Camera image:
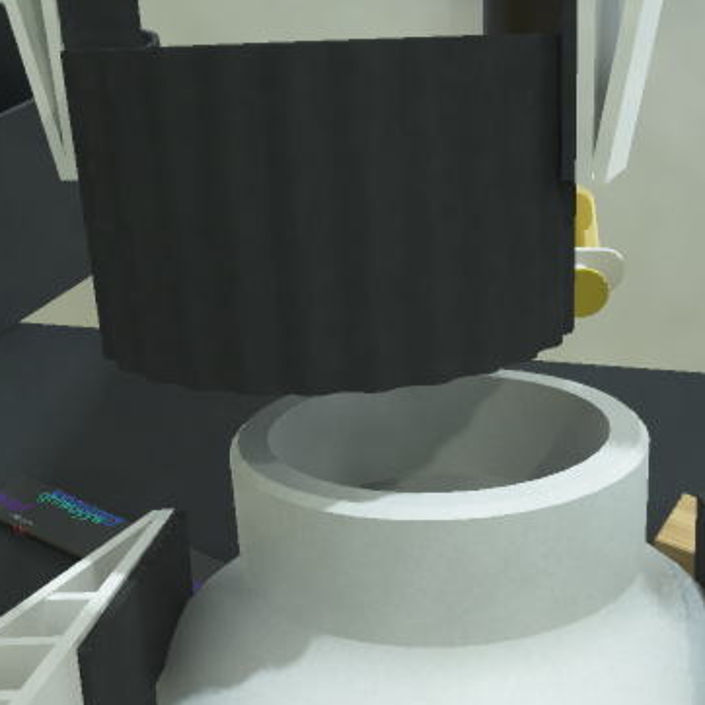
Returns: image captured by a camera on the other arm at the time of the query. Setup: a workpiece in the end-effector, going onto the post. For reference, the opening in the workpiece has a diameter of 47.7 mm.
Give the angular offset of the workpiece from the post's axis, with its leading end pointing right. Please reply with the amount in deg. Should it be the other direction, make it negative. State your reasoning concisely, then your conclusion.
Leading end at [341, 323]
20 mm back along its center line: [329, 140]
If it were straight, that would be at [329, 140]
The difference has a component of 0.0 px right
At about 9.41 px/mm, that's 0.0 / 9.41 = 0.0 mm
Its back end leans asin(0.0 / 20) = 0° that way
Final answer: 0

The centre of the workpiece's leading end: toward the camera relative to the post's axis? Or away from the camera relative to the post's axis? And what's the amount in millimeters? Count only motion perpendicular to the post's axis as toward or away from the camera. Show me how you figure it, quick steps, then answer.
Leading end at [341, 323], post at [438, 425]
Gap along the axis ≈ 11.2 mm
Pushed straight on, it lands at [347, 416]
Its miss has a component of 12.8 px away from the camera
Scale that way ≈ 2.91 px/mm
Offset = 12.8 / 2.91 = 4.4 mm
Final answer: Away, 4.4 mm

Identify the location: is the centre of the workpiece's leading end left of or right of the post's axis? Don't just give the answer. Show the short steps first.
Leading end at [341, 323], post at [438, 425]
Gap along the axis ≈ 11.2 mm
Pushed straight on, it lands at [347, 416]
Its miss has a component of 90.7 px left
Scale that way ≈ 8.71 px/mm
Offset = 90.7 / 8.71 = 10.4 mm
Final answer: Left
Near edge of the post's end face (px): [451, 506]
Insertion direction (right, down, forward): [0.03, 0.94, 0.35]
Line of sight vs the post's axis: 70 degrees
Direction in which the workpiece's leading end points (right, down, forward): [0.03, 0.94, 0.35]
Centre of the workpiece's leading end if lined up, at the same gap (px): [435, 329]
